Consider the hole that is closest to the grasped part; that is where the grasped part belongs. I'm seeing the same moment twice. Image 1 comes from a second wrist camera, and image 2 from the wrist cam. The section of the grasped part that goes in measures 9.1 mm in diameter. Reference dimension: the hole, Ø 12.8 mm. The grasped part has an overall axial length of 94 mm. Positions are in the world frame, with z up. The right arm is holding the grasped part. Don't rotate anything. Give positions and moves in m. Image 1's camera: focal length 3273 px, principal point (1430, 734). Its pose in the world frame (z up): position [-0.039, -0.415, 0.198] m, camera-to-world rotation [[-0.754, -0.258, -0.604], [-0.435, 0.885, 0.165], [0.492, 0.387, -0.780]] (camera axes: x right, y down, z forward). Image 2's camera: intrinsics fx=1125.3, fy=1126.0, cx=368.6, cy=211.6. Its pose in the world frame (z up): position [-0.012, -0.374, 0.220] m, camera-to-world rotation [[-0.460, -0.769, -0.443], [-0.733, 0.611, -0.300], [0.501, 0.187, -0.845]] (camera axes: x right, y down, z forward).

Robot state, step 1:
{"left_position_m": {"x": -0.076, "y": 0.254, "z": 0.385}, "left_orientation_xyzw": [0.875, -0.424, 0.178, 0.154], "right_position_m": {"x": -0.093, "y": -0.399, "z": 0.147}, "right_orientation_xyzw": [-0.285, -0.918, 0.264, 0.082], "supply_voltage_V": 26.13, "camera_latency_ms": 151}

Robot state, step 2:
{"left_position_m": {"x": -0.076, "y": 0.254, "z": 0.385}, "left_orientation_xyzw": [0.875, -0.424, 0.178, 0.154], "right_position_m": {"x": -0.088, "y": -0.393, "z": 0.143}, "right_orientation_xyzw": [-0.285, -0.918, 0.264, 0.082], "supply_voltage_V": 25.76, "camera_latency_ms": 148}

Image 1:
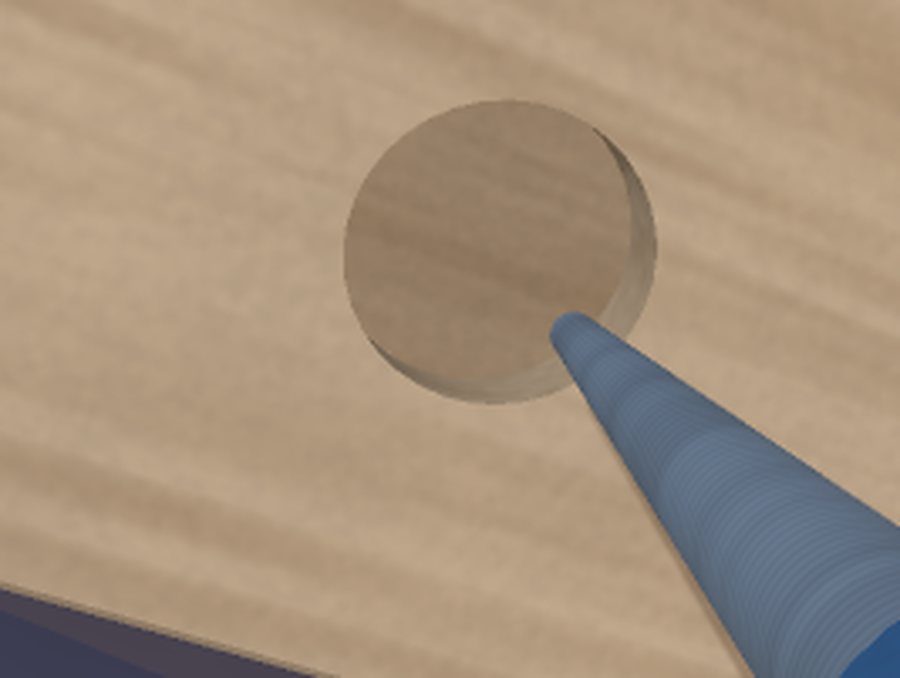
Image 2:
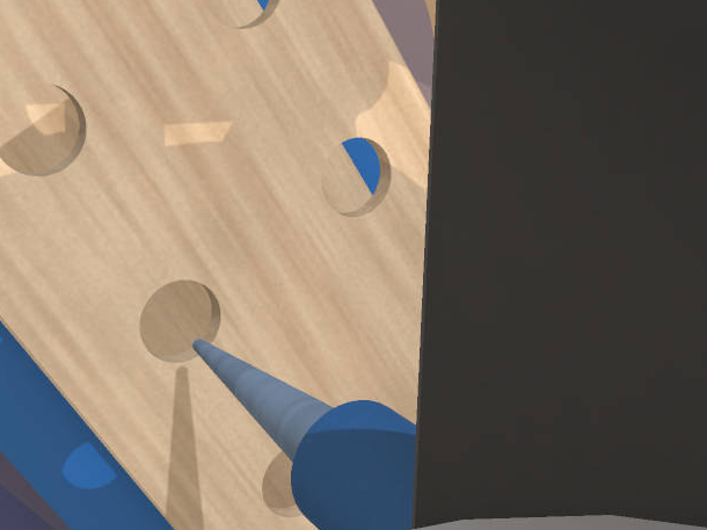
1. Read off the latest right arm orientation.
[-0.285, -0.918, 0.264, 0.082]
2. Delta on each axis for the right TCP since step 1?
{"x": 0.005, "y": 0.006, "z": -0.004}
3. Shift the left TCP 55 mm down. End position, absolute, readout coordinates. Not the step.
{"x": -0.076, "y": 0.254, "z": 0.330}
